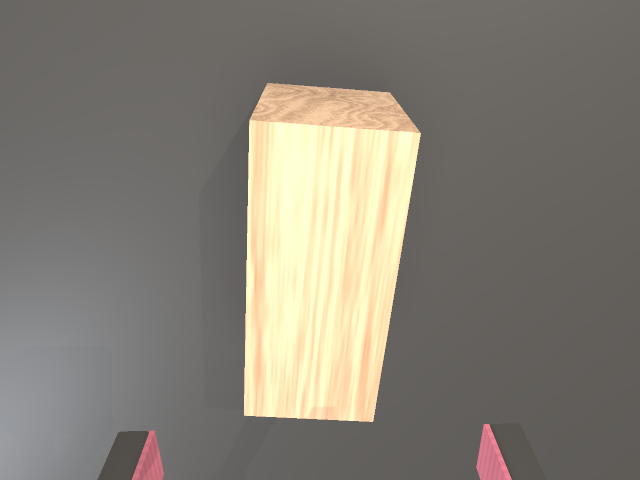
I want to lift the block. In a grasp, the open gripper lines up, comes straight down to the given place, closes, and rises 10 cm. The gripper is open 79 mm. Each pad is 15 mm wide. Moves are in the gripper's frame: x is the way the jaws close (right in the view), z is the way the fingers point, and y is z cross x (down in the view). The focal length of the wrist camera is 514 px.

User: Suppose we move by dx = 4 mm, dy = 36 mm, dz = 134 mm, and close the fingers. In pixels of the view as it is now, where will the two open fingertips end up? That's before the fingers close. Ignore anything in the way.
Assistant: [247, 291] and [401, 288]

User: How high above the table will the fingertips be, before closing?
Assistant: 37 mm

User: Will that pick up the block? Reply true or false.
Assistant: true
